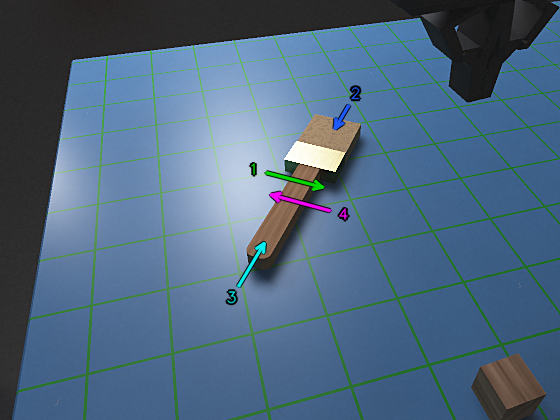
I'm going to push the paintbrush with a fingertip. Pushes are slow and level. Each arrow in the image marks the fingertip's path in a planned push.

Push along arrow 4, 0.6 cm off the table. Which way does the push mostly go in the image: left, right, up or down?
left

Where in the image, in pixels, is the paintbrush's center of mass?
[310, 170]

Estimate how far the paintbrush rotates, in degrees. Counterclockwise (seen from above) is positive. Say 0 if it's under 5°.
-27
